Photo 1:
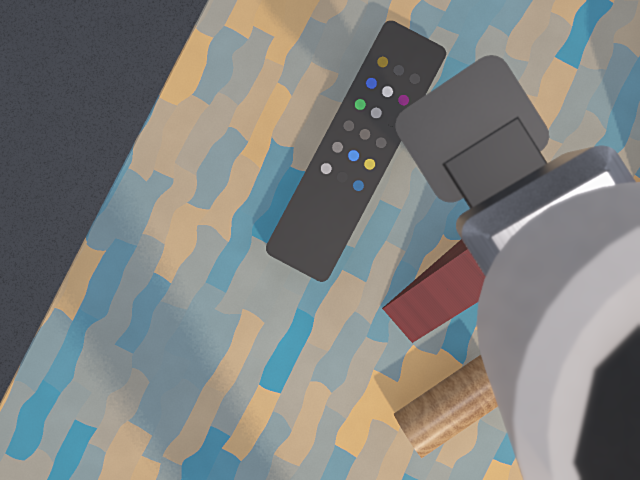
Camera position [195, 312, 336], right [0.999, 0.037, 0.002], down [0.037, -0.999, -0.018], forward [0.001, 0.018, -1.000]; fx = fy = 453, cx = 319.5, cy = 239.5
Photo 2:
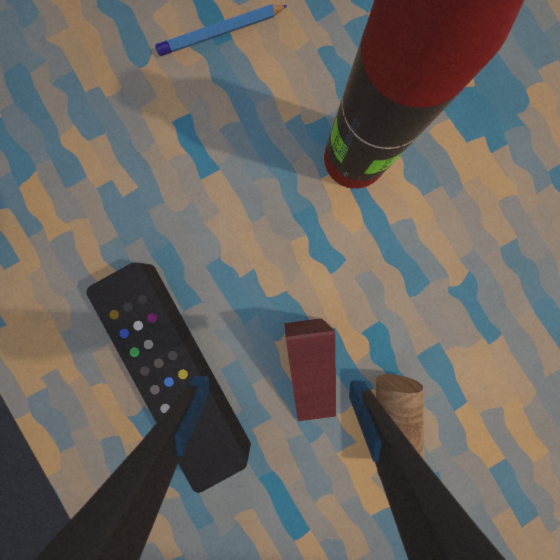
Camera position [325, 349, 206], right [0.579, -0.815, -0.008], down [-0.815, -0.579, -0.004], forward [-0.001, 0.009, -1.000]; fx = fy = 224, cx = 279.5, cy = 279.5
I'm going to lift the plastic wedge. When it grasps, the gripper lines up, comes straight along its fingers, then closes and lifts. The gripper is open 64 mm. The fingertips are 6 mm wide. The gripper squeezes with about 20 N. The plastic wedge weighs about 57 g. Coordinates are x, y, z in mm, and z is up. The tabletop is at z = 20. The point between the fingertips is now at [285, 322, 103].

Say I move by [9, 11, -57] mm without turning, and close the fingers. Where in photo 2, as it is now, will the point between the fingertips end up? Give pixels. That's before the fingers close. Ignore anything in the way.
[275, 329]

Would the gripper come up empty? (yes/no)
yes
